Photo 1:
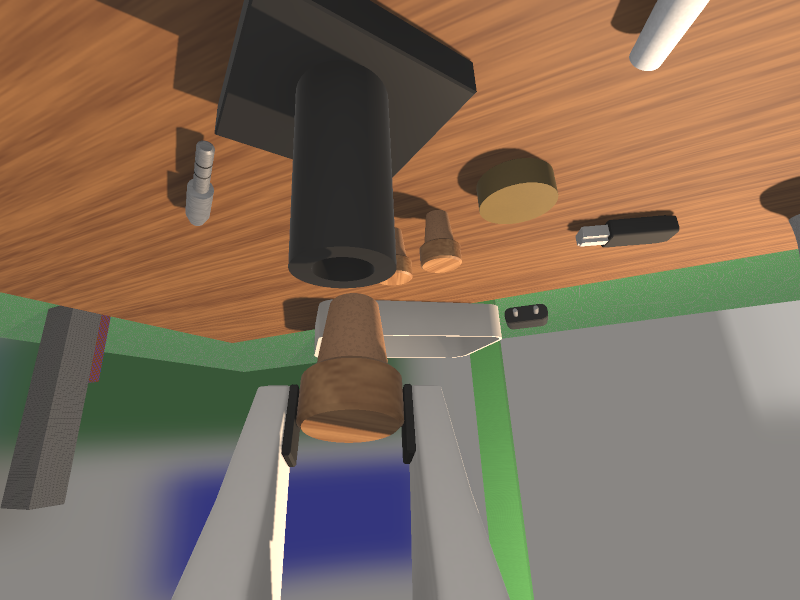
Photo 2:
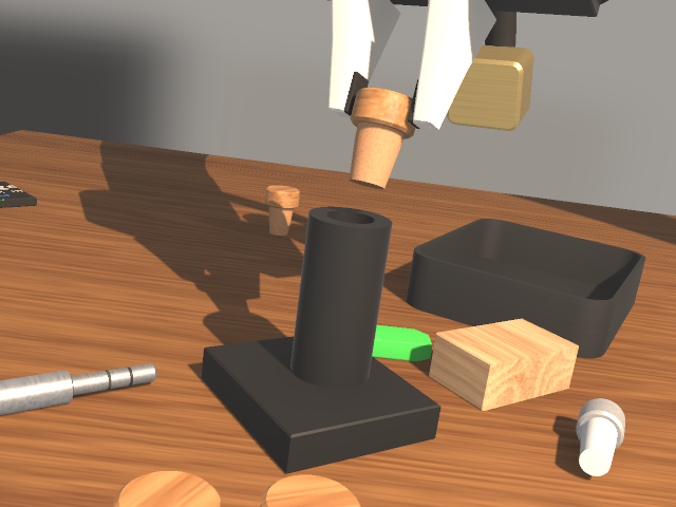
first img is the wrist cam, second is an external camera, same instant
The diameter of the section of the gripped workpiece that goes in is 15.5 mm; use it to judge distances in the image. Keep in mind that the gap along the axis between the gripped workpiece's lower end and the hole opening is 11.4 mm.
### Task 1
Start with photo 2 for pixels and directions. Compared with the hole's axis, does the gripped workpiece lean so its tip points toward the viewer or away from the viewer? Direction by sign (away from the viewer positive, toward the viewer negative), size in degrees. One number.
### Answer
-17

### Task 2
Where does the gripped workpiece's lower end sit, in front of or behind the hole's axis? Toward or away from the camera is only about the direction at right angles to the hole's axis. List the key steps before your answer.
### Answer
Photo 2: tip at (366, 184), hole at (350, 217)
Photo 1: tip at (354, 308), hole at (343, 270)
Let g be the gap along the axis, d the offset away from photo 2's camera, and s the offset to the right in photo 2
s ≈ 3.8 mm
In photo 2 it looks 11.4 mm out along the axis: 0.97 g + 0.23 d = 11.4
In photo 1 it looks 9.3 mm out along the axis: 0.92 g - 0.34 d - 0.19 s = 9.3
Solving: g = 11.4 mm, d = 1.4 mm
Answer: behind
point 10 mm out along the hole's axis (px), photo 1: (343, 306)
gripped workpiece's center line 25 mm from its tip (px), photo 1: (351, 405)
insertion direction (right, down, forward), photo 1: [-0.05, -0.95, 0.31]
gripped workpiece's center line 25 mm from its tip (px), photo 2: (385, 111)
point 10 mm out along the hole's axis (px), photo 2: (354, 187)
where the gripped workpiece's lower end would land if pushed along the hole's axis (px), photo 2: (362, 217)
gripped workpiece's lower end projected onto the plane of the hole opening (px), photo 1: (353, 265)

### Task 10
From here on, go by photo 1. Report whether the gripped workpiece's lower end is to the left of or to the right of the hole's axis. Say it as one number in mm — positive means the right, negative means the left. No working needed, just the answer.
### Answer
2.7
